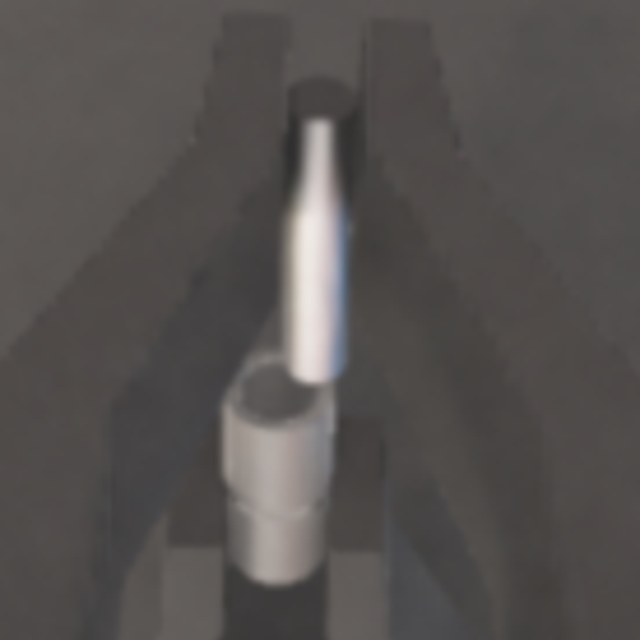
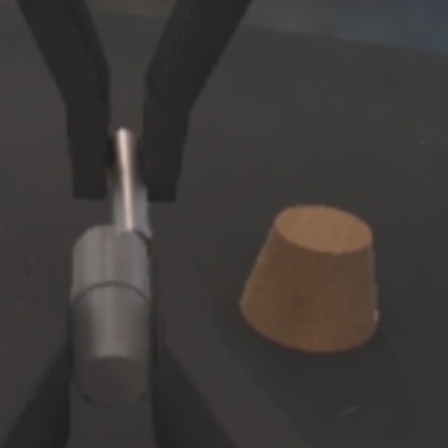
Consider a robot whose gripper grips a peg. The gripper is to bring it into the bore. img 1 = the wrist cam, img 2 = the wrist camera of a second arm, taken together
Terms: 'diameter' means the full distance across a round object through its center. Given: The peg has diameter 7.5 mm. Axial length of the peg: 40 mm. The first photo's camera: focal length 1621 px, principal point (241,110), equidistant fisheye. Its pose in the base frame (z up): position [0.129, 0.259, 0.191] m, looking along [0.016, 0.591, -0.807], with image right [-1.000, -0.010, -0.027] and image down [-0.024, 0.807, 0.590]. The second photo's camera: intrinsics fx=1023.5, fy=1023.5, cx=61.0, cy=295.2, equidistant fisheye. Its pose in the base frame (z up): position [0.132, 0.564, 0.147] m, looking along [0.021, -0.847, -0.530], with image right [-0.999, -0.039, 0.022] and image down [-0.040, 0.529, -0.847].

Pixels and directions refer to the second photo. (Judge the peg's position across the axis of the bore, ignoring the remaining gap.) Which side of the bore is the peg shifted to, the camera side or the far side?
The far side, 1.1 mm.
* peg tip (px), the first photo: (314,358)
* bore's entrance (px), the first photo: (279,388)
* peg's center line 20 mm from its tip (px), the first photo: (317,240)
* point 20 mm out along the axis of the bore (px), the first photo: (280,275)
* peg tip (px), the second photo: (131,245)
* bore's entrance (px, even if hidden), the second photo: (110,256)
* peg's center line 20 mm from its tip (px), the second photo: (127,192)
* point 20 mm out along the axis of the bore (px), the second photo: (108,200)
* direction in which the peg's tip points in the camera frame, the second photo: [-0.02, 0.59, -0.81]
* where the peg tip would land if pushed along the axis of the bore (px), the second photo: (132,260)
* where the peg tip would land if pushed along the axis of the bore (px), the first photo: (313,383)
